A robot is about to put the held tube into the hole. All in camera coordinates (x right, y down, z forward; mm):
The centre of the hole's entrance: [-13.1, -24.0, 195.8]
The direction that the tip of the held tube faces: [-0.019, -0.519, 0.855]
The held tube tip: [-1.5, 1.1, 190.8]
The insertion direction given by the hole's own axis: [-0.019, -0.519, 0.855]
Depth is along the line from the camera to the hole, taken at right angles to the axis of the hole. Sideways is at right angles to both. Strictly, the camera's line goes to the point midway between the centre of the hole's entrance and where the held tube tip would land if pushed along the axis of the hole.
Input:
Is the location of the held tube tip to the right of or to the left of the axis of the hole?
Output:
Right

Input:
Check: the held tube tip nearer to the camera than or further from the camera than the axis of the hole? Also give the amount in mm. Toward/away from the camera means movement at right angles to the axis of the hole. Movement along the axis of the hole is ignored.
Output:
Further, 18.3 mm

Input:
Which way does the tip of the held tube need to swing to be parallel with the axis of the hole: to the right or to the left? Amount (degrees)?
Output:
0 degrees
